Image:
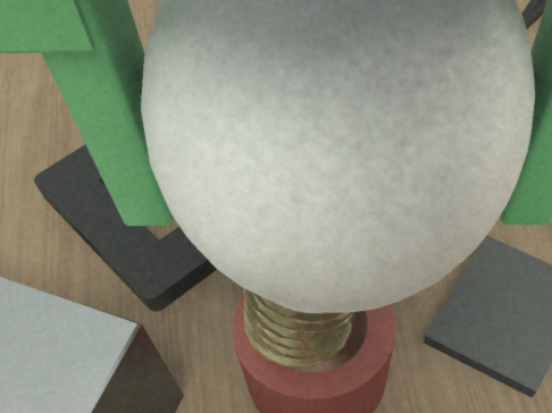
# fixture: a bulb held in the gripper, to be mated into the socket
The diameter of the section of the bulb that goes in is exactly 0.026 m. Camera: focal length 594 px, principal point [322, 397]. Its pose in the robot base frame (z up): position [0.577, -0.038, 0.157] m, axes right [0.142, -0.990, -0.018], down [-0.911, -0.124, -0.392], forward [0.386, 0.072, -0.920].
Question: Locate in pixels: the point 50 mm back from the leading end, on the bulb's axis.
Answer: [327, 167]

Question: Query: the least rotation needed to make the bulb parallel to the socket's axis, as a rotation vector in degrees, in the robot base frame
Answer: [-9, -1, 0]

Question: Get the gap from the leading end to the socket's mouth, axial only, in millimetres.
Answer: 4.6 mm

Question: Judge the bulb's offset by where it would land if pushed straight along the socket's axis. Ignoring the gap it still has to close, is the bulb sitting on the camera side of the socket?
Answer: Yes

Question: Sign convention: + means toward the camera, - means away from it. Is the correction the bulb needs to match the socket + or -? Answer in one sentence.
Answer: The correction is -.

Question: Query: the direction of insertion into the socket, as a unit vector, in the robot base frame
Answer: [0.00, 0.00, -1.00]

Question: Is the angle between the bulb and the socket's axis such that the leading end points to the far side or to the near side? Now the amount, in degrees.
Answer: Far side, 1.0°

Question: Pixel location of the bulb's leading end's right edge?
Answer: [344, 321]

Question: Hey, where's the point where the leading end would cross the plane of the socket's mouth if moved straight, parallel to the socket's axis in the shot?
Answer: [297, 331]

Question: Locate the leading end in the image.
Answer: [296, 321]

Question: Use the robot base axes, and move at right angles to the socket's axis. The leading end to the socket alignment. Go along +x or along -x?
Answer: +x

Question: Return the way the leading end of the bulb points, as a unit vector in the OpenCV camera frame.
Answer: [-0.14, 0.39, 0.91]

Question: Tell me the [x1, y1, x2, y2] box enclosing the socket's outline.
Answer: [260, 278, 367, 371]

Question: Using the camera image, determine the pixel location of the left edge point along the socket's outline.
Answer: [260, 328]

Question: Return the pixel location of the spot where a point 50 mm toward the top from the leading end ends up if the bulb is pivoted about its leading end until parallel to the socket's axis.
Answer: [278, 164]

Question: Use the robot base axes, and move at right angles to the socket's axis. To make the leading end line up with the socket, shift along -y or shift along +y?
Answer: -y

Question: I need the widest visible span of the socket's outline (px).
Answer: 108 px

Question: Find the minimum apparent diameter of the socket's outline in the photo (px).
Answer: 93 px

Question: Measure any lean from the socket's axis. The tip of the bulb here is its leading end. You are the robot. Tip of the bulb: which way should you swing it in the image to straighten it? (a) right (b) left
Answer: a

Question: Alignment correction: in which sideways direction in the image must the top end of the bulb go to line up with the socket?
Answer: Left

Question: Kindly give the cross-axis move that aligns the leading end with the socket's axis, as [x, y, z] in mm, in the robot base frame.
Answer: [2.7, -3.6, 0.0]

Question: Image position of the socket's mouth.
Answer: [313, 323]
